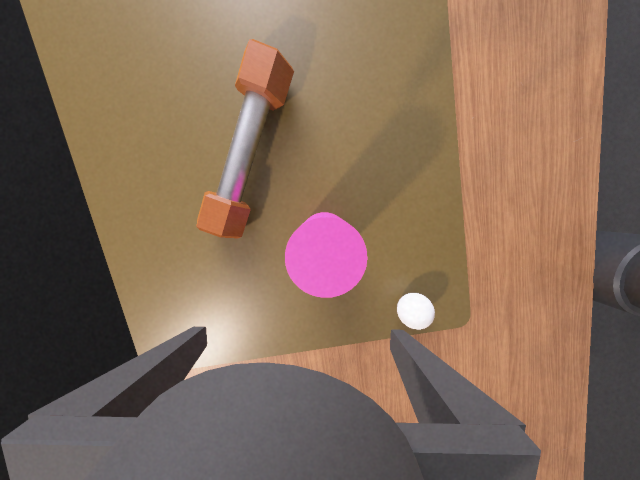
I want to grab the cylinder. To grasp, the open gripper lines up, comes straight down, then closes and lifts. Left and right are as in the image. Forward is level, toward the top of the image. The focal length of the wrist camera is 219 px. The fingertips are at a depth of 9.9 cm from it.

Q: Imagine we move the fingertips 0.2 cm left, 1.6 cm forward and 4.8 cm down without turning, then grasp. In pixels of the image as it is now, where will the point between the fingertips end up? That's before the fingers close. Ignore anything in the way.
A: (303, 271)

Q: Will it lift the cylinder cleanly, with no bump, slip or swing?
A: No.

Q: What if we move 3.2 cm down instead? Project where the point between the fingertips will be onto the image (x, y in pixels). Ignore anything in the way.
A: (304, 305)

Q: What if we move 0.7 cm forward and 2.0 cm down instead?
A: (302, 302)

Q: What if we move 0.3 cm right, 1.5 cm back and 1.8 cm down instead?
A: (307, 342)
